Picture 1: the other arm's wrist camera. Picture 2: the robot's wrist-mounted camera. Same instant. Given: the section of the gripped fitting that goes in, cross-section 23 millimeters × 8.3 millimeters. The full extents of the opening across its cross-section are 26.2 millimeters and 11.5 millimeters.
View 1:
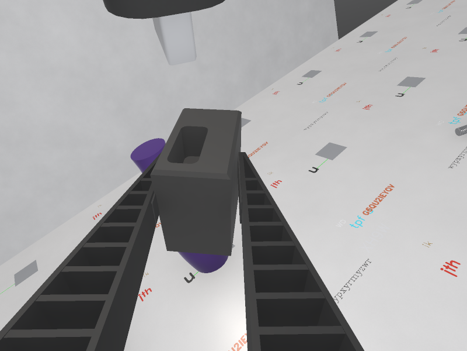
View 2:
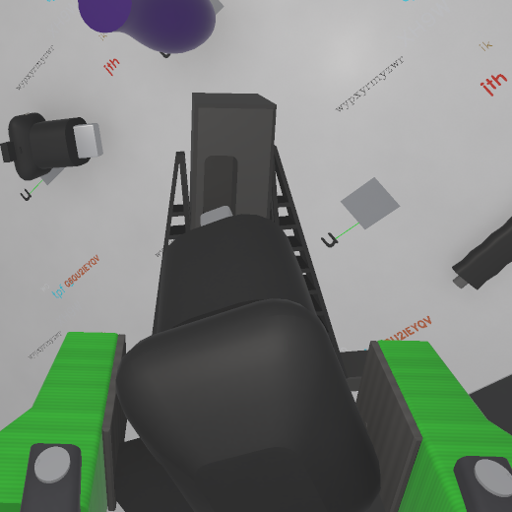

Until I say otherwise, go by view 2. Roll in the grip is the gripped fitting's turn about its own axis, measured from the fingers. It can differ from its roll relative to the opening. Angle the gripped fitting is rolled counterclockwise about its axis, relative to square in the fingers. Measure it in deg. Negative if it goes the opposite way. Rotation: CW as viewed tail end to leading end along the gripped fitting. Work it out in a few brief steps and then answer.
Across its leading end, its midline runs from [215, 245] to [242, 236]
Square in the fingers, that would run from [214, 240] to [243, 241]
So it's rolled about 24° counterclockwise
Answer: 24
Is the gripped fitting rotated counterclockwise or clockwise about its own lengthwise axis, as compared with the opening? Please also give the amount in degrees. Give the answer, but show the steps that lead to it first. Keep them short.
Across its leading end, its midline runs from [215, 245] to [242, 236]
Matched to the opening, that would run from [214, 240] to [243, 241]
So it's rolled about 24° counterclockwise
Answer: counterclockwise, 24°
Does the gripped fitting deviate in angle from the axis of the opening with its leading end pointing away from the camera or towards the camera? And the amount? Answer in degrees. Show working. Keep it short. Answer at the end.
Leading end at [228, 241]
50 mm back along its center line: [250, 399]
If it were straight, that would be at [255, 352]
The difference has a component of 48.6 px away from the camera
At about 4.96 px/mm, that's 48.6 / 4.96 = 9.8 mm
Its tail end leans asin(9.8 / 50) = 11° that way, so its leading end points towards the camera
Answer: towards, 11°
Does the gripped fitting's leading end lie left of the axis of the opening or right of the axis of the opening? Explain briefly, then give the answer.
Leading end at [228, 241], opening at [220, 192]
Gap along the axis ≈ 36.8 mm
Pushed straight in, it lands at [219, 200]
Its miss has a component of 2.9 px left
Scale that way ≈ 2.87 px/mm
Offset = 2.9 / 2.87 = 1.0 mm
Answer: left
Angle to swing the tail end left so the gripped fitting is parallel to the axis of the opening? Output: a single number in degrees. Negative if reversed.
-3
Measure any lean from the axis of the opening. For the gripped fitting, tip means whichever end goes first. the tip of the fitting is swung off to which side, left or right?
right
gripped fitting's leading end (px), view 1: [175, 45]
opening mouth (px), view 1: [189, 143]
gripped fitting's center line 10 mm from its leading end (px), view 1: [168, 10]
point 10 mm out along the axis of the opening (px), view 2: [222, 201]
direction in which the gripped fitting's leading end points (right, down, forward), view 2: [0.02, -0.41, 0.91]
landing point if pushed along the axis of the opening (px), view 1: [186, 147]
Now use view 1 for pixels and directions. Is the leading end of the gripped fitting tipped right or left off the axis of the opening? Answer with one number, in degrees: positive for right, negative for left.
3
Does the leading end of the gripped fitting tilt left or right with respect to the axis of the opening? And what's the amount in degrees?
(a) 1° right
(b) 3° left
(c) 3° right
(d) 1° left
c
